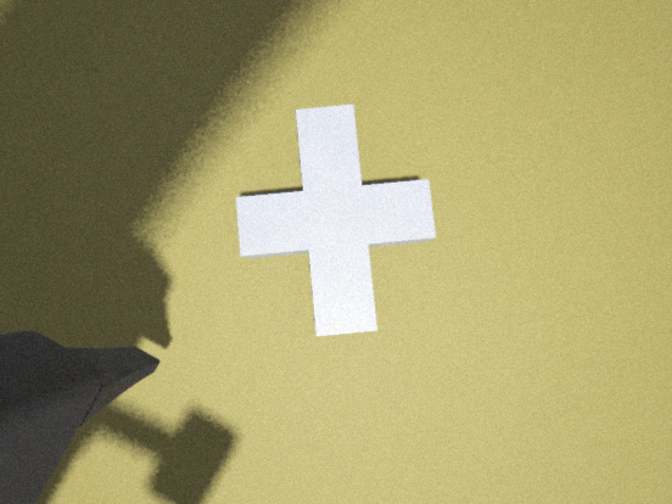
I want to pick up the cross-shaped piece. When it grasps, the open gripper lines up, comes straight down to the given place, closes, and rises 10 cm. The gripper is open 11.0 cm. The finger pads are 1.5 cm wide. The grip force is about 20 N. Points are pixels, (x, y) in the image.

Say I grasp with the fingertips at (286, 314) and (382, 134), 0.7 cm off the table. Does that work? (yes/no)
yes
